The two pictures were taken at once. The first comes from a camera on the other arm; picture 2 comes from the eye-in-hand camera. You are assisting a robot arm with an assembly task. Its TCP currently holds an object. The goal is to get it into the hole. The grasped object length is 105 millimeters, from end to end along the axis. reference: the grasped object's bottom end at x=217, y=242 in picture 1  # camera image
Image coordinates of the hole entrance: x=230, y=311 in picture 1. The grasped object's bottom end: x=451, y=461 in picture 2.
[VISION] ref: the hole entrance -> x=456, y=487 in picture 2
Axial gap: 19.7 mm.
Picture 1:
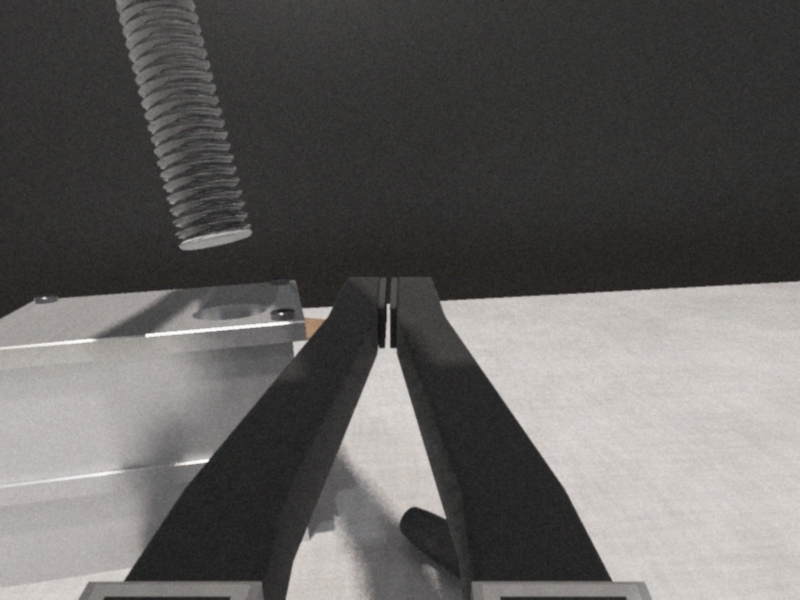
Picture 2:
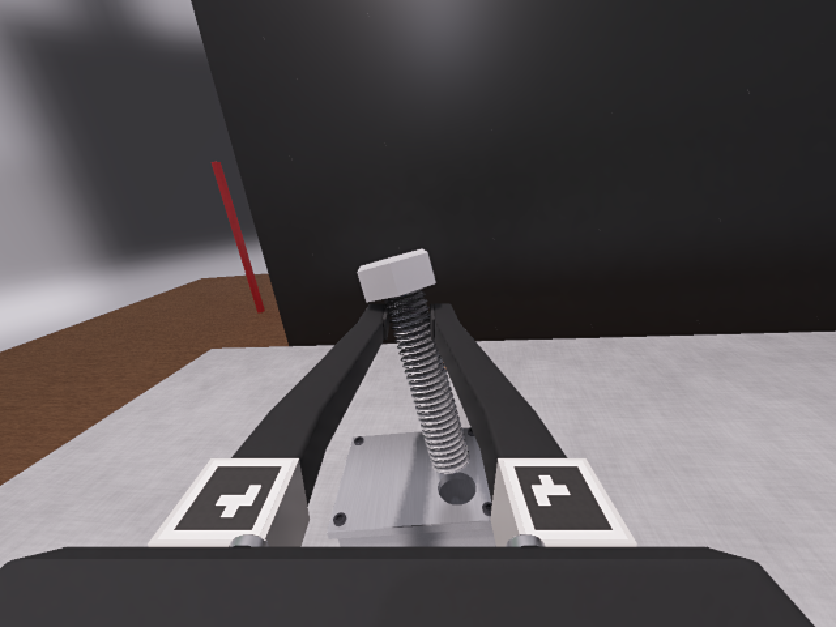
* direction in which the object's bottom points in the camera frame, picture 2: [0.27, 0.95, 0.17]
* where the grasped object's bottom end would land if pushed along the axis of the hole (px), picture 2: x=454, y=490
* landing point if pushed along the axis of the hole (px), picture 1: x=224, y=313

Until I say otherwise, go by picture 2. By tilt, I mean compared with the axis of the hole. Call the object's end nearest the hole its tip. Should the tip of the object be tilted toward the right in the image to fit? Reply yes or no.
no
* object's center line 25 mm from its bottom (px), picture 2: x=438, y=417
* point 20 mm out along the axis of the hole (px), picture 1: x=223, y=240
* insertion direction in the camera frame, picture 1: [0.04, 0.98, 0.20]

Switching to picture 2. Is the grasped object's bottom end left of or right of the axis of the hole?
left

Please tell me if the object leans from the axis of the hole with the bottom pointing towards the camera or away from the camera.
towards

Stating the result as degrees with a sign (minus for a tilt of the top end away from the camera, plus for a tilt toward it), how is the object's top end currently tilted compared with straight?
-11°

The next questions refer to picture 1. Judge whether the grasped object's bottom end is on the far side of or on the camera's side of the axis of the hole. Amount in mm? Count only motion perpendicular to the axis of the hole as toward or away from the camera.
1 mm to the camera's side

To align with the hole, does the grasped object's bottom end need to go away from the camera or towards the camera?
away
